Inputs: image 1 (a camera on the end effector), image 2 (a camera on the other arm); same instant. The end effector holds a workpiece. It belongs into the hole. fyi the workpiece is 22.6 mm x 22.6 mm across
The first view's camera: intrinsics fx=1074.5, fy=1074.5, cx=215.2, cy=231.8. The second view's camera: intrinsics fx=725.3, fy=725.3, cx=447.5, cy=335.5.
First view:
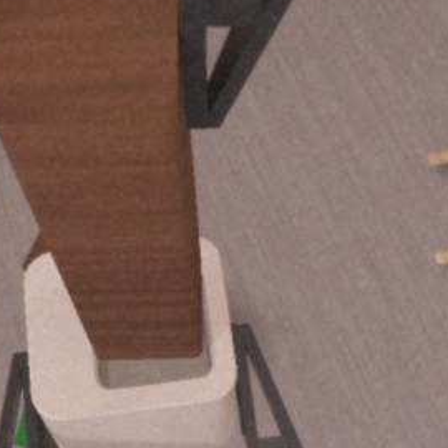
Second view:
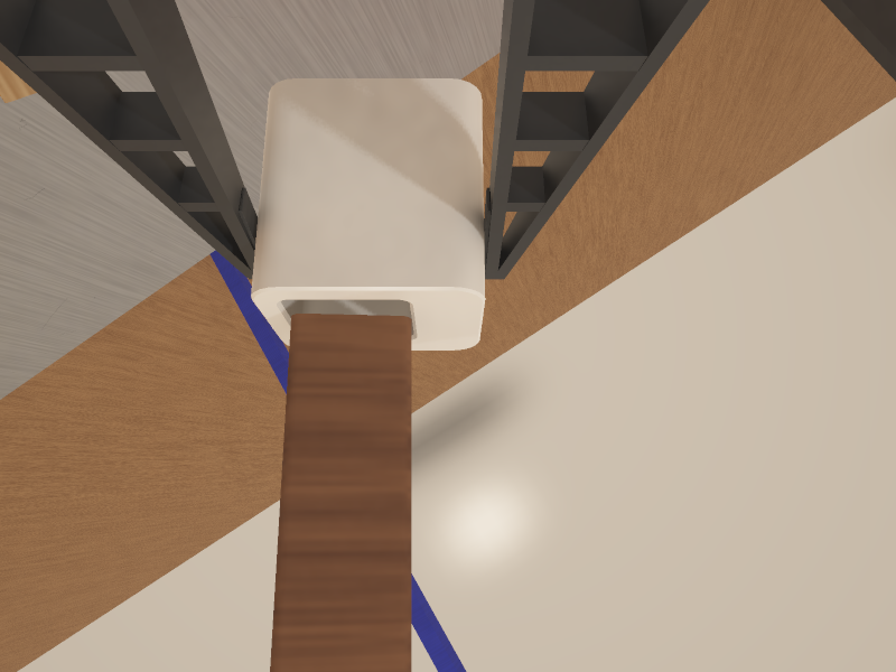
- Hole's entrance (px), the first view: (150, 326)
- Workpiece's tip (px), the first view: (148, 307)
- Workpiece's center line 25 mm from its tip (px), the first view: (139, 266)
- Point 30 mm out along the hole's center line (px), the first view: (140, 272)
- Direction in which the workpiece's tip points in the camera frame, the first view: [0.02, 0.38, 0.93]
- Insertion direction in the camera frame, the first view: [0.00, 0.41, 0.91]
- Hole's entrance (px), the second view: (351, 322)
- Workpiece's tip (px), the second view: (352, 335)
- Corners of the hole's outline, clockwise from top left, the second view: (277, 300), (408, 300), (414, 340), (302, 340)
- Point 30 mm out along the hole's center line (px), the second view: (344, 475)
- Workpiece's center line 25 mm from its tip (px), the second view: (348, 459)
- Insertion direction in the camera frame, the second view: [0.00, -0.95, 0.31]
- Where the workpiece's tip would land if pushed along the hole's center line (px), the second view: (352, 328)
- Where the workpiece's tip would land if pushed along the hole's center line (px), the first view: (149, 309)
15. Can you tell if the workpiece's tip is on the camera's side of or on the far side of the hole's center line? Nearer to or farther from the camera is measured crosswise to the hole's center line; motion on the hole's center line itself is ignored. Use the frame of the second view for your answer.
Far side
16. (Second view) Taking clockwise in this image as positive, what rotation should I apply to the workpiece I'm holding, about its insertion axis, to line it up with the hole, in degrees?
-6°
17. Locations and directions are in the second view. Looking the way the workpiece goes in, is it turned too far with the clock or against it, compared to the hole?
With it
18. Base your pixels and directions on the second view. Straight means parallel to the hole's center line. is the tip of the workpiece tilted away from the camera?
yes
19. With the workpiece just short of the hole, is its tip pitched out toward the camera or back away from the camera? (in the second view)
Back away from the camera
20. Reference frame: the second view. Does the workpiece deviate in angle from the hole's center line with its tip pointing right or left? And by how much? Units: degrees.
1° left
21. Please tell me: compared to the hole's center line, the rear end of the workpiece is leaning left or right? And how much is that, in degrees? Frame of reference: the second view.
1° right
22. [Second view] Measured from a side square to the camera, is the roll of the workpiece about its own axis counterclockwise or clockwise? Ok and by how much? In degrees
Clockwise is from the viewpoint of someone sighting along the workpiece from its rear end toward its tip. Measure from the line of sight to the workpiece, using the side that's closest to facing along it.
1° counterclockwise
